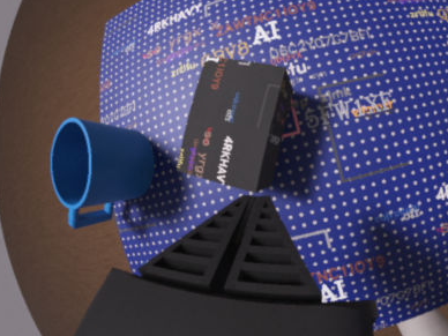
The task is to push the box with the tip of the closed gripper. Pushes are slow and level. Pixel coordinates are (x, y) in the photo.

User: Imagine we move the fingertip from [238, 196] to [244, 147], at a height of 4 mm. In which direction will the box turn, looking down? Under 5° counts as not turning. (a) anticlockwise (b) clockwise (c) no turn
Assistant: c
